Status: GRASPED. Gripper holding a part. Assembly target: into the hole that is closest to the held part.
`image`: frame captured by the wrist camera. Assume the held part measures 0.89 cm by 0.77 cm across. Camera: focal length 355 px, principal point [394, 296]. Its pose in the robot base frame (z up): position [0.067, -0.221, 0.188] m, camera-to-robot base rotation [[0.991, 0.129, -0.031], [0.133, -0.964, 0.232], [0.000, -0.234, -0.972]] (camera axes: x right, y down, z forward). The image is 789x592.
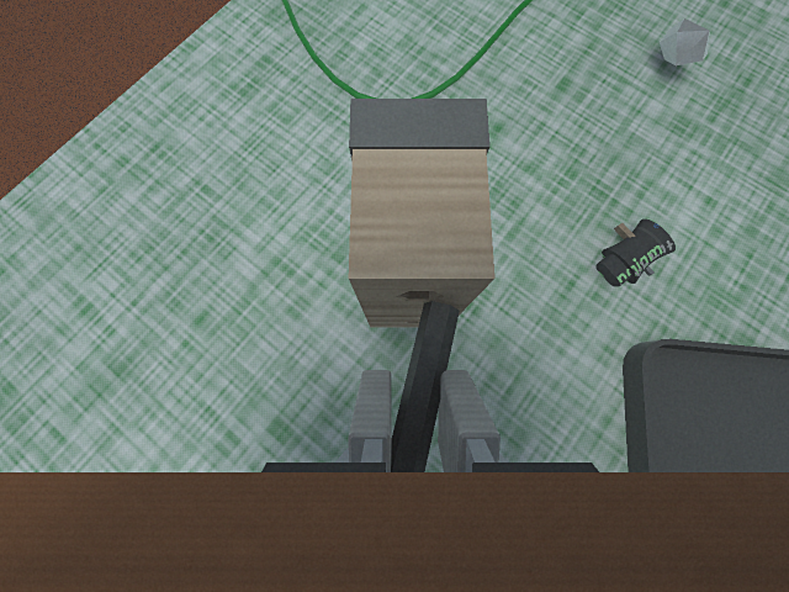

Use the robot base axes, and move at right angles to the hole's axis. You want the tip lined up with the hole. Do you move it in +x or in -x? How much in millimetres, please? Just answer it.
5.5 mm -x
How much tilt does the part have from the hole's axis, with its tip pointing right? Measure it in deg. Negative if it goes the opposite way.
14
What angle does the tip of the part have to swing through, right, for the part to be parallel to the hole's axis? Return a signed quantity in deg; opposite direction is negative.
-14
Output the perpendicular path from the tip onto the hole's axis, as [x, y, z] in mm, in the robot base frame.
[-5.5, -0.7, 4.4]
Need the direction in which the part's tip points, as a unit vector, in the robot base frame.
[0.12, 0.99, 0.01]
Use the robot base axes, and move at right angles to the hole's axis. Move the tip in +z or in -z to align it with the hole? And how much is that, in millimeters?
4.4 mm +z
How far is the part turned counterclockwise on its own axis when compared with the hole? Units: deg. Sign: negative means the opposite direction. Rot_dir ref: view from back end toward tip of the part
9
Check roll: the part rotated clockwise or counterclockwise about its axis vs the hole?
Counterclockwise
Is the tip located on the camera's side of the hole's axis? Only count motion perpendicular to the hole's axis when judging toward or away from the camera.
No
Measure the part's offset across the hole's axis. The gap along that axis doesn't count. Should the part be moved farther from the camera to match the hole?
No
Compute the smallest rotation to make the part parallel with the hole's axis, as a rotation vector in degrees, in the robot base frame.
[-1, 0, 14]
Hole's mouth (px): [420, 296]
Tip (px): [441, 306]
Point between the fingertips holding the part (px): [414, 407]
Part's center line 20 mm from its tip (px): [423, 388]
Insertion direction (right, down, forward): [0.00, -0.97, 0.23]
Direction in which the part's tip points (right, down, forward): [0.25, -0.94, 0.22]
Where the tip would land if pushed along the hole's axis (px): [441, 300]
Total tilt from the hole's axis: 14°
